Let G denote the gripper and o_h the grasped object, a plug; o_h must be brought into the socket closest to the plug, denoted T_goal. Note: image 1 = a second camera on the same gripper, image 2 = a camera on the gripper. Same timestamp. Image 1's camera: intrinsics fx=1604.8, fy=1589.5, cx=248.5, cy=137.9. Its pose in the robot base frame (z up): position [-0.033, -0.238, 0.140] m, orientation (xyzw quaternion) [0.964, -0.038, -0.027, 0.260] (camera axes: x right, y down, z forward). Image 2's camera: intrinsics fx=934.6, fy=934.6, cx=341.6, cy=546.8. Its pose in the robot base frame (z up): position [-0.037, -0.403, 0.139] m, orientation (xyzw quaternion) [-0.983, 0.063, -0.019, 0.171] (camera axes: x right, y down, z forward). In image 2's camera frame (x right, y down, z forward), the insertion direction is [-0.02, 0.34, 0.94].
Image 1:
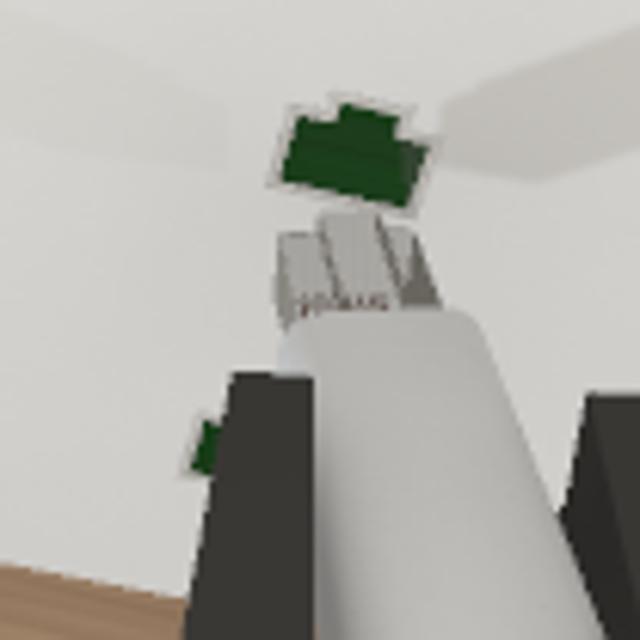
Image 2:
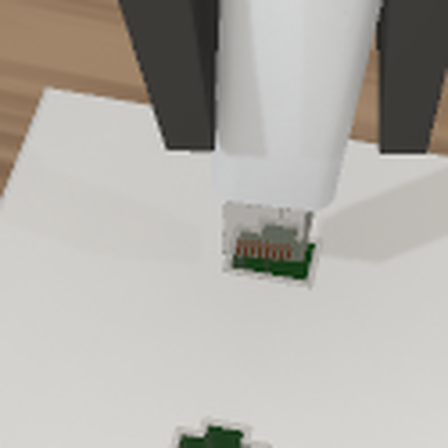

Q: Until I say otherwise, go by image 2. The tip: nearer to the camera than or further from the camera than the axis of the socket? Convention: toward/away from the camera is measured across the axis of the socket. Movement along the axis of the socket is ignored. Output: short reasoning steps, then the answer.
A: Image 2: tip at [263, 239], socket at [273, 255]
Image 1: tip at [342, 261], socket at [353, 162]
Let g be the gap along the axis, d the offset away from image 2's camera, and s the offset to the right in image 2
s ≈ -1.2 mm
In image 2 it looks 2.3 mm out along the axis: 0.6 g + 0.8 d + 0.01 s = 2.3
In image 1 it looks 8.4 mm out along the axis: 0.52 g - 0.86 d + 0.01 s = 8.4
Solving: g = 9.4 mm, d = -4.1 mm
=> nearer

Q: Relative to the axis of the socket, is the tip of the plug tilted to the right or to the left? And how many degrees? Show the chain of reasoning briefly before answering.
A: Tip at [263, 239]
30 mm back along its center line: [287, 75]
If it were straight, that would be at [246, 68]
The difference has a component of 40.3 px to the right
At about 8.79 px/mm, that's 40.3 / 8.79 = 4.6 mm
Its back end leans asin(4.6 / 30) = 9° that way, so its tip points to the left
=> left, 9°

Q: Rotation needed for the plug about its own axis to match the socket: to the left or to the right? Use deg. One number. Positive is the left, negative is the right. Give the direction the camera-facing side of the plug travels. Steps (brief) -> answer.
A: Across its tip, its midline runs from [222, 235] to [303, 244]
Matched to the socket, that would run from [223, 228] to [302, 250]
So it's rolled about 11° to the right
=> 11
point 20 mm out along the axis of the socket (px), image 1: [359, 294]
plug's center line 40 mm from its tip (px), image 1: [450, 622]
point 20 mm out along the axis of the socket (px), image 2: [265, 161]
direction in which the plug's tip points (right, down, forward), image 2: [-0.17, 0.32, 0.93]
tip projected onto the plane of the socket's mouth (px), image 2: [267, 279]
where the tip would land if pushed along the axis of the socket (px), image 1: [341, 202]

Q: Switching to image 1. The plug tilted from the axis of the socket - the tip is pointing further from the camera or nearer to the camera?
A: nearer

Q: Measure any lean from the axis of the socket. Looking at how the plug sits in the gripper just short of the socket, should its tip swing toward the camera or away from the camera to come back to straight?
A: Its tip should swing 2° away from the camera.
